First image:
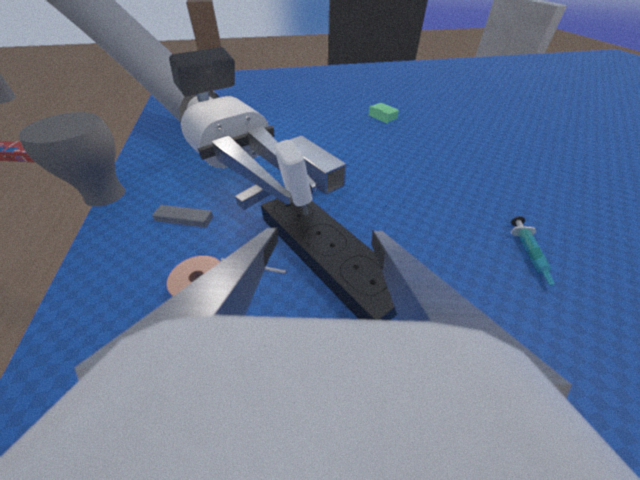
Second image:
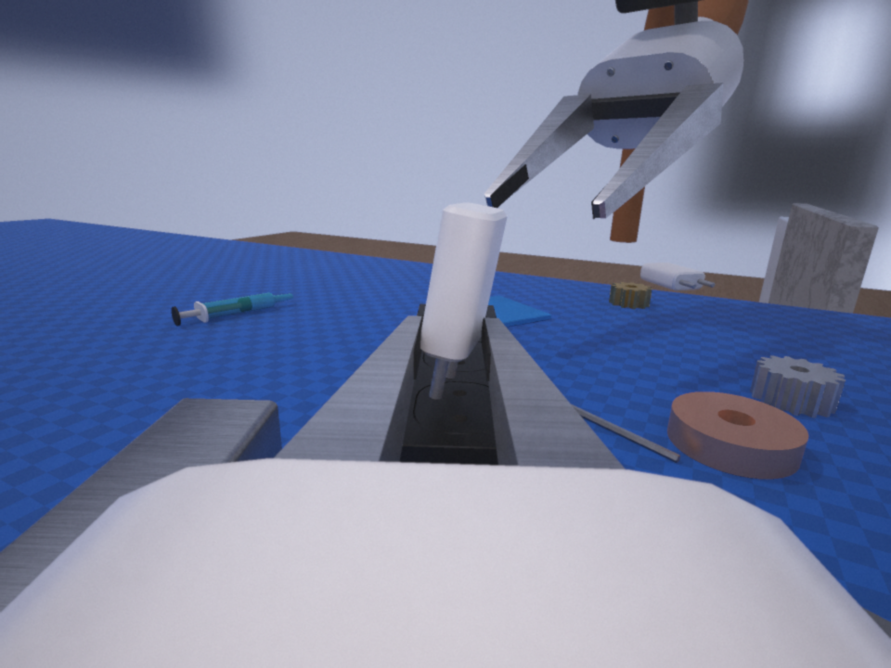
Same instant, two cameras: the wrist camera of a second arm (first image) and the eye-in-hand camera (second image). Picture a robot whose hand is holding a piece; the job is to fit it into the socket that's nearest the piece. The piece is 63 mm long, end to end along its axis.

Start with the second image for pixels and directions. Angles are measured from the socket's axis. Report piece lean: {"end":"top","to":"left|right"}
{"end":"top","to":"right"}
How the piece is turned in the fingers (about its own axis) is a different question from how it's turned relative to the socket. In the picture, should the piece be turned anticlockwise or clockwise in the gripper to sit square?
anticlockwise
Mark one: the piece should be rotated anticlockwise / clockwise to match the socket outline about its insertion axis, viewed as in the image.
anticlockwise
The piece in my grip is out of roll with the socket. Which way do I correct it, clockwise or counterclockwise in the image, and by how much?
Counterclockwise, by 14°.
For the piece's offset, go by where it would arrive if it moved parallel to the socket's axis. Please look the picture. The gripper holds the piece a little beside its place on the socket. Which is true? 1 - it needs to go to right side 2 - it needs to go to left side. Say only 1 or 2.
1
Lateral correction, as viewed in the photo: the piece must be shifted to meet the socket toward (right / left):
Right
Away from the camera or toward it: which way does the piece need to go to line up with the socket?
toward
